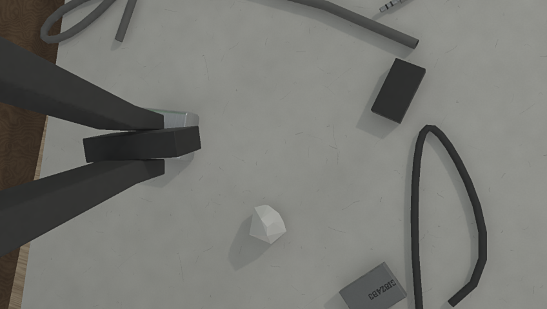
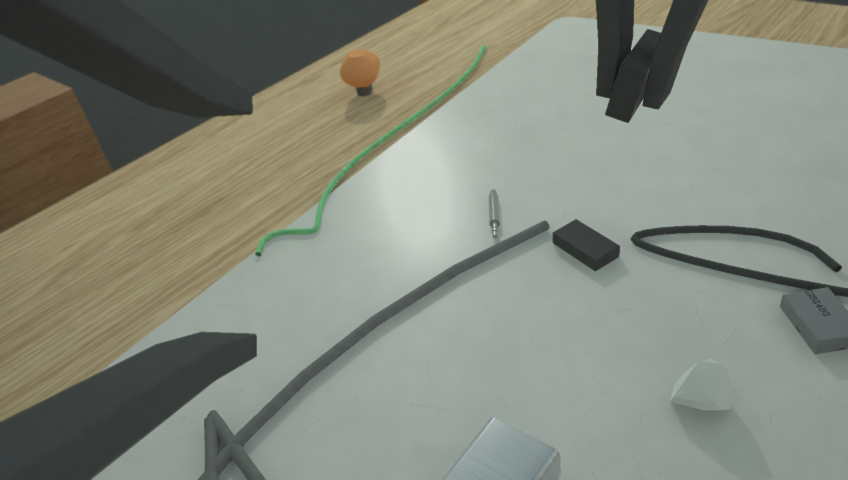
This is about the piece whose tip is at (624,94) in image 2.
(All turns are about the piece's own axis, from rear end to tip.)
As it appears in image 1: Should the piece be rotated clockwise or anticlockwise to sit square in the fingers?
clockwise
